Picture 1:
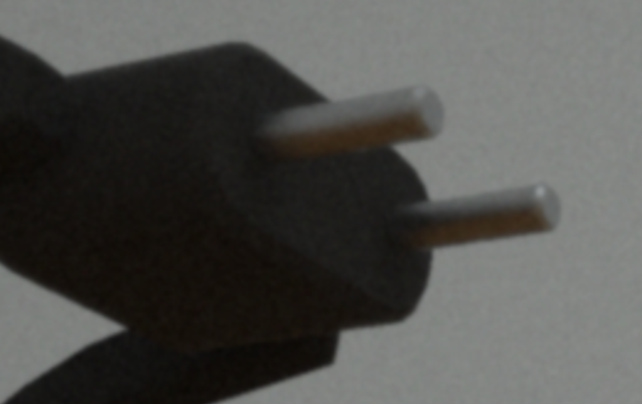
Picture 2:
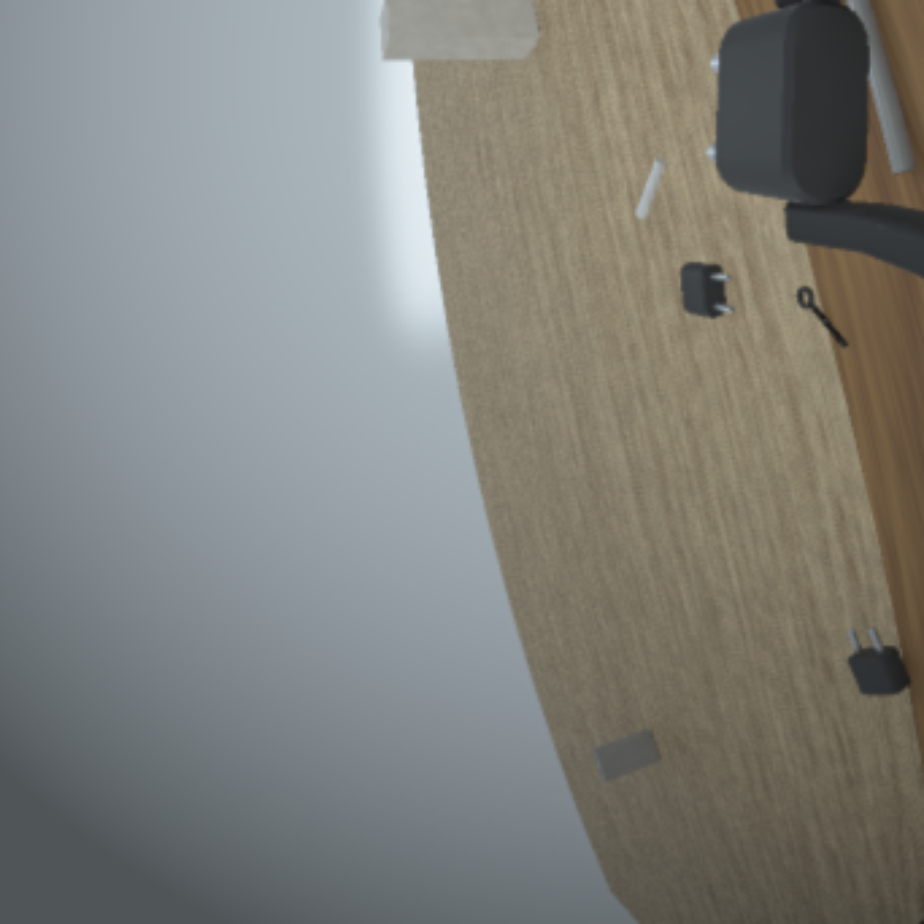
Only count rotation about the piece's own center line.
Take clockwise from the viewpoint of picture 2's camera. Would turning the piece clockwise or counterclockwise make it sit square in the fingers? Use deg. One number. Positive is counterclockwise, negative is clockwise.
5

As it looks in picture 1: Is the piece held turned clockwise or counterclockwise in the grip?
counterclockwise

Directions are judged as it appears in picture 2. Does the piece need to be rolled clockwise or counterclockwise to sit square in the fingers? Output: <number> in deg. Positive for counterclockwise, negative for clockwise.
5

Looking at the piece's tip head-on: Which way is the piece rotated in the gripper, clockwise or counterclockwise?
counterclockwise
